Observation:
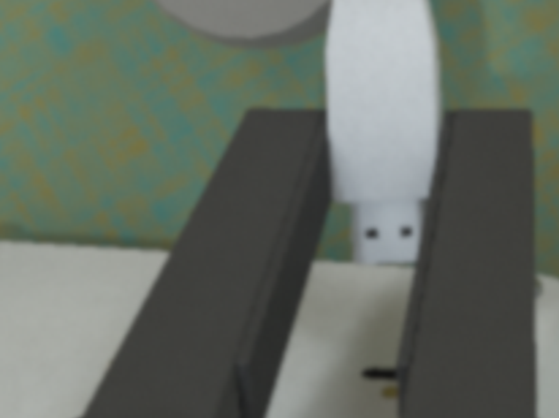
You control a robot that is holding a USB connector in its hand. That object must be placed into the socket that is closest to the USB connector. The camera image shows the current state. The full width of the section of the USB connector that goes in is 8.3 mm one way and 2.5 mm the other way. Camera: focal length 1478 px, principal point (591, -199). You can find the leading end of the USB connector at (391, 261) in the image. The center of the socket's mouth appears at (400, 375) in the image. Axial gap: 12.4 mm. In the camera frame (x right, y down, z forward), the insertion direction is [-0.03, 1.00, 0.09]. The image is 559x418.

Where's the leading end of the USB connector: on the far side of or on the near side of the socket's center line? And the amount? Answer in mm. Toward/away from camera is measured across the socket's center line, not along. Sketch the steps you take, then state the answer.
Tip at (391, 261), socket at (400, 375)
Gap along the axis ≈ 12.4 mm
Pushed straight in, it lands at (390, 372)
Its miss has a component of 3.0 px to the far side
Scale that way ≈ 4.38 px/mm
Offset = 3.0 / 4.38 = 0.7 mm
Answer: 0.7 mm to the far side

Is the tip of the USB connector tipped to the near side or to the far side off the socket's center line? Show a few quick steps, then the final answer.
Tip at (391, 261)
20 mm back along its center line: (383, 73)
If it were straight, that would be at (394, 78)
The difference has a component of 6.9 px to the far side
At about 2.55 px/mm, that's 6.9 / 2.55 = 2.7 mm
Its back end leans asin(2.7 / 20) = 8° that way, so its tip points to the near side
Answer: Near side

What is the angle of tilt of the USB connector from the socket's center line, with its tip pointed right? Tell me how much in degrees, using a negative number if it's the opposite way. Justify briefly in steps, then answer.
Tip at (391, 261)
20 mm back along its center line: (383, 73)
If it were straight, that would be at (394, 78)
The difference has a component of 11.0 px left
At about 9.45 px/mm, that's 11.0 / 9.45 = 1.2 mm
Its back end leans asin(1.2 / 20) = 3° that way, so its tip points right
Answer: 3

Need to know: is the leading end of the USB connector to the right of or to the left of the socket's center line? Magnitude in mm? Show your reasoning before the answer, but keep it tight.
Tip at (391, 261), socket at (400, 375)
Gap along the axis ≈ 12.4 mm
Pushed straight in, it lands at (390, 372)
Its miss has a component of 10.0 px left
Scale that way ≈ 9.37 px/mm
Offset = 10.0 / 9.37 = 1.1 mm
Answer: 1.1 mm left

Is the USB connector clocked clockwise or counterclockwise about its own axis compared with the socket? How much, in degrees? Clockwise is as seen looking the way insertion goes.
6 degrees counterclockwise
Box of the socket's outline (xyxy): [360, 367, 440, 383]
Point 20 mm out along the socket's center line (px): (402, 194)
